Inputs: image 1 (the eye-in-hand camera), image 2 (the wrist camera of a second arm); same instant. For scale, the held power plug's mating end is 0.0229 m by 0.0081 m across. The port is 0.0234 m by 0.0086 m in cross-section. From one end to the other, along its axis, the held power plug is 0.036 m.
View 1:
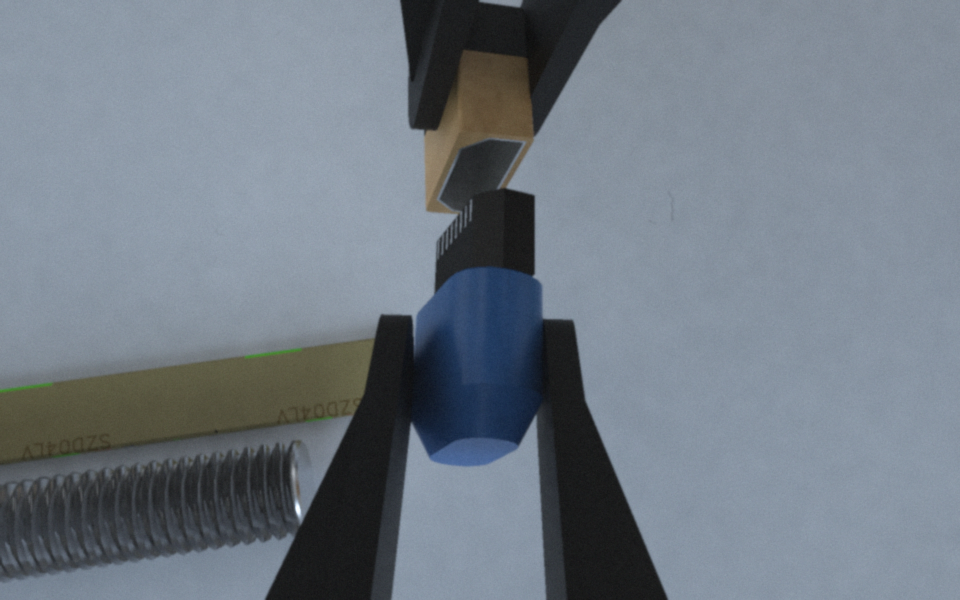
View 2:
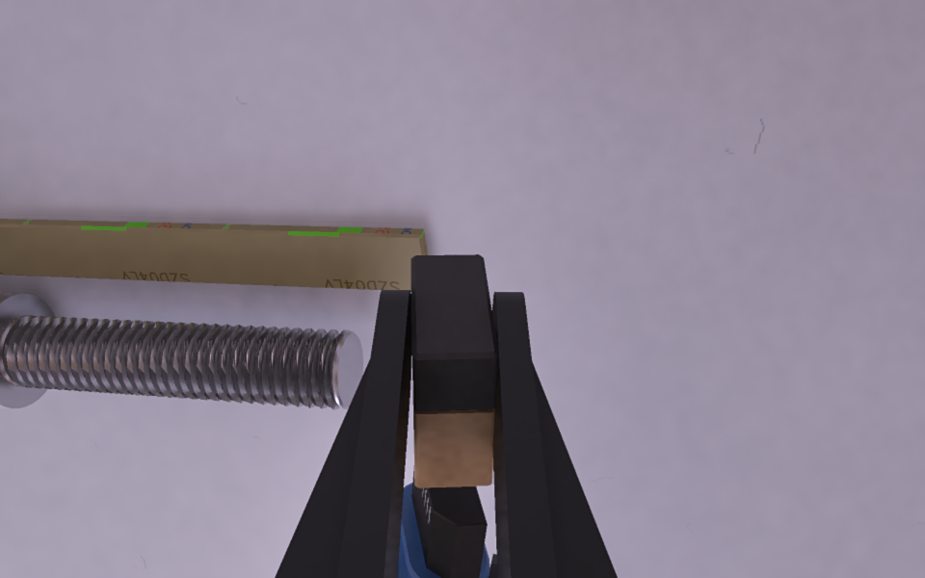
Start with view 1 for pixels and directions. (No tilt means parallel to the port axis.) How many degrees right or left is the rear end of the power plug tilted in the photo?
4° left.
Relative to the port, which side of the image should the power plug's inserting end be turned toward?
Left
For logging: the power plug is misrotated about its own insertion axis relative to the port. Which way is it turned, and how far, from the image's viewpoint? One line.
clockwise 8 degrees
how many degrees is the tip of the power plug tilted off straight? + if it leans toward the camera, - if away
-3°
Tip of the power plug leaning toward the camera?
No
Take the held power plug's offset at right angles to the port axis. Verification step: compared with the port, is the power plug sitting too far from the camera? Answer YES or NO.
NO
